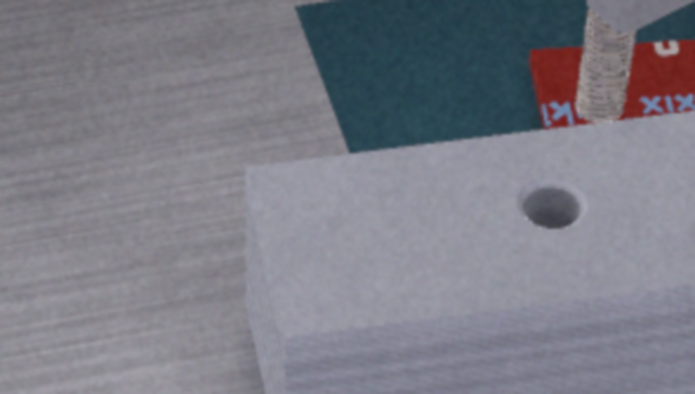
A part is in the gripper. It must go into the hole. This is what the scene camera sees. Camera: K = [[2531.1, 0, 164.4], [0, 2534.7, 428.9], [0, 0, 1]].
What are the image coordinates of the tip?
(599, 107)
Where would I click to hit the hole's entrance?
(552, 203)
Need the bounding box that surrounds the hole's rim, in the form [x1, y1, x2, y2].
[523, 182, 581, 224]
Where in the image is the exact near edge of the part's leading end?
(597, 123)
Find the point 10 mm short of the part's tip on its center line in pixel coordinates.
(610, 34)
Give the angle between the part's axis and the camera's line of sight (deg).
46
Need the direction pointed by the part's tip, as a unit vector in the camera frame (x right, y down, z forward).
[0.03, 0.62, 0.78]
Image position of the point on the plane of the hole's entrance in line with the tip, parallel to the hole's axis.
(589, 177)
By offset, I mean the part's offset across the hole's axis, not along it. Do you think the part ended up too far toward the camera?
No
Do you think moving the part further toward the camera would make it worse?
No
